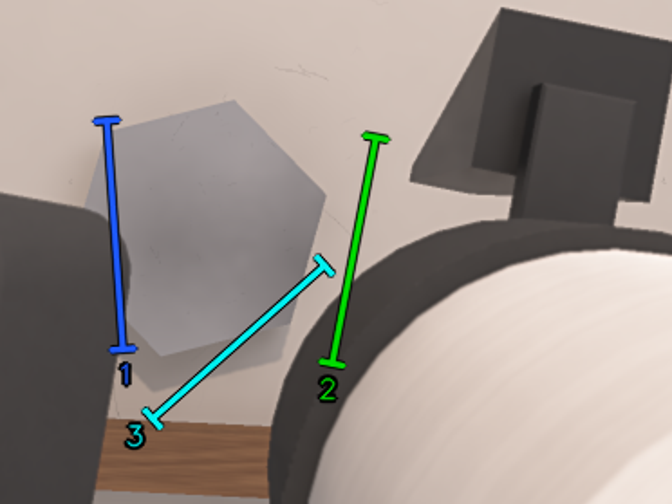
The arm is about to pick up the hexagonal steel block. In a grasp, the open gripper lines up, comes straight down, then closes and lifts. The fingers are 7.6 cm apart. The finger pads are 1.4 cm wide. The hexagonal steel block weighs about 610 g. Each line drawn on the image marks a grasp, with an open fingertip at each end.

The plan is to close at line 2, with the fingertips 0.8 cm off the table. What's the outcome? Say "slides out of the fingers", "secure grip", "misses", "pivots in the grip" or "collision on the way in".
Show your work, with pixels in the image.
Open fingertips: (332, 363) and (376, 137)
Way in: clear.
Between the pads: nothing. They close 0.6 cm to the side of it.
Answer: misses
